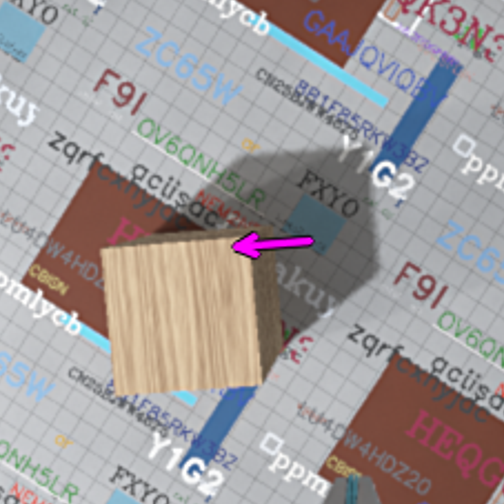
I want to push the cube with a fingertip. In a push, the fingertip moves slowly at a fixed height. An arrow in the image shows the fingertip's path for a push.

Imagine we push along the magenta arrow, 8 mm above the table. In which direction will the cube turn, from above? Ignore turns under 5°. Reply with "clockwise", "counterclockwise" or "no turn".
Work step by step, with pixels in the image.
The push goes from (309, 241) to (237, 246).
In the image, it goes mostly left.
The center of mass is at (200, 302). Projected to the push's height, it's at (212, 294).
The push's line passes above the center of mass.
Pushing left, above the center of mass, turns it counterclockwise.
Answer: counterclockwise
